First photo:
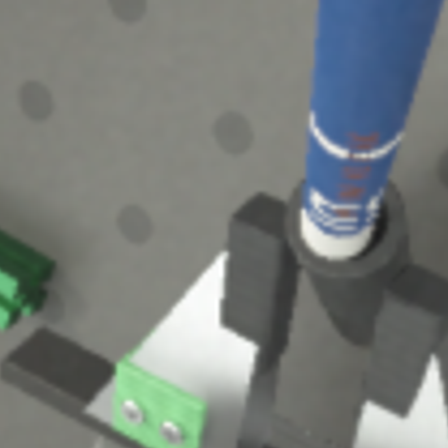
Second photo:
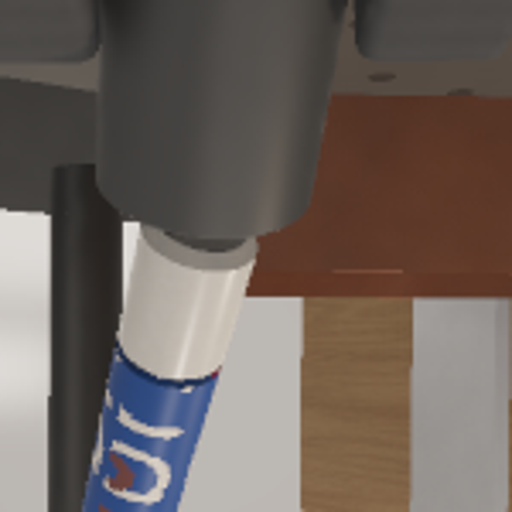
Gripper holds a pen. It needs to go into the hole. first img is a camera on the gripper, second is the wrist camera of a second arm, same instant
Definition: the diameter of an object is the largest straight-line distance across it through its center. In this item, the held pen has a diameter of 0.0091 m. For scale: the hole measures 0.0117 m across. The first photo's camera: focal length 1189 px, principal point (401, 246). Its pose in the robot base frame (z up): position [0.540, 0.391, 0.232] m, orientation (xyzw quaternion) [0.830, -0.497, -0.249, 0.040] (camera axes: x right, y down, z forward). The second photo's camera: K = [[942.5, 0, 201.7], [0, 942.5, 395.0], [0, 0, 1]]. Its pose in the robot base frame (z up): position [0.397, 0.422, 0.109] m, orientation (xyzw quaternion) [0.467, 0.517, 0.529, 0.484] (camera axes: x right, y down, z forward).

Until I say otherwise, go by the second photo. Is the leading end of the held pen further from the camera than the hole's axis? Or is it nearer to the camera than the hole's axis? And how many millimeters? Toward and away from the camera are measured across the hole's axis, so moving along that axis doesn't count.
1.9 mm nearer
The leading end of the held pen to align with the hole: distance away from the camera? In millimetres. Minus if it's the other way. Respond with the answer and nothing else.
1.9
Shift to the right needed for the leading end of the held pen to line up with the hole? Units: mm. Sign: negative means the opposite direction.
-0.2
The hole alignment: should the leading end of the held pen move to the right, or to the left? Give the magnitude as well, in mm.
0.2 mm left
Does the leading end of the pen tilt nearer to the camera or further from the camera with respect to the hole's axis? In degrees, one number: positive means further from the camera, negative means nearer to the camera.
-3
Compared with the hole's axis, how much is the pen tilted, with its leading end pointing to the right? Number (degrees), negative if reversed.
7
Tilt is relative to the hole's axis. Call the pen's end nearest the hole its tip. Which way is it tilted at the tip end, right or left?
right
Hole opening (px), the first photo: (345, 218)
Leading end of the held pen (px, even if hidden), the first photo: (336, 226)
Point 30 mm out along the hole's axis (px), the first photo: (323, 149)
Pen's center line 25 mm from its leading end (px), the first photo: (346, 172)
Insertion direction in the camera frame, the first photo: [0.03, 0.23, 0.97]
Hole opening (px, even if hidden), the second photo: (203, 187)
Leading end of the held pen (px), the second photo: (202, 224)
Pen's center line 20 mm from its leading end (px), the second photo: (154, 412)
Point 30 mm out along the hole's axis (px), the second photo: (172, 473)
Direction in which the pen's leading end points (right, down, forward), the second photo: [0.21, -0.72, -0.66]
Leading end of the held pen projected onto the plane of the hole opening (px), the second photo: (205, 199)
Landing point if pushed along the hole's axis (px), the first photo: (337, 230)
